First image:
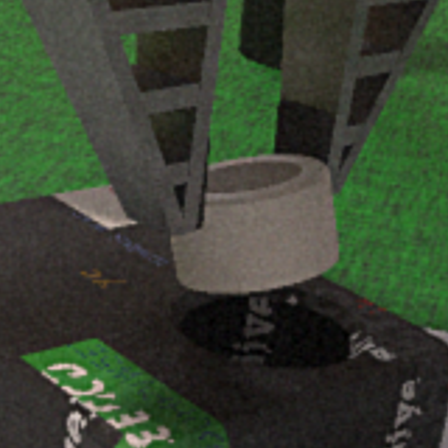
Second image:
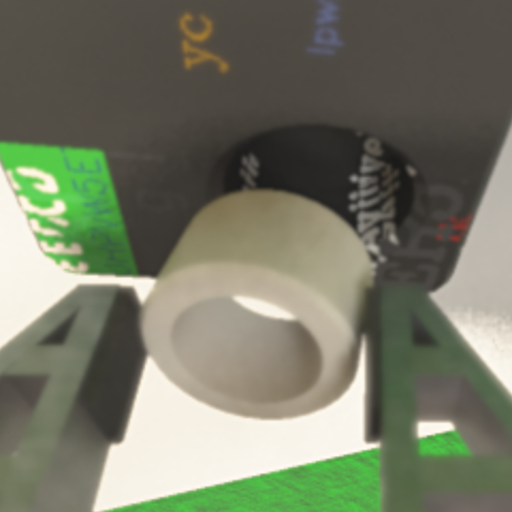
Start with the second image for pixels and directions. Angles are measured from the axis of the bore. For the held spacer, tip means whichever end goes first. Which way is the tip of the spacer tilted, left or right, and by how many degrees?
Right, 9 degrees

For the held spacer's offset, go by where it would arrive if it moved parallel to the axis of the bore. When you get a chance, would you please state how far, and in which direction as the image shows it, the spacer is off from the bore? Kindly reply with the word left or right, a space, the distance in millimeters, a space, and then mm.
left 4.9 mm

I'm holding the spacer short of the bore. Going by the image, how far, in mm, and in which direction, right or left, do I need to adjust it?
4.9 mm, right

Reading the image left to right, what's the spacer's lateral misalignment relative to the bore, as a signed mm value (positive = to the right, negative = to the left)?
-4.9 mm

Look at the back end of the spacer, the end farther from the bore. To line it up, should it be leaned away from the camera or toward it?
Away
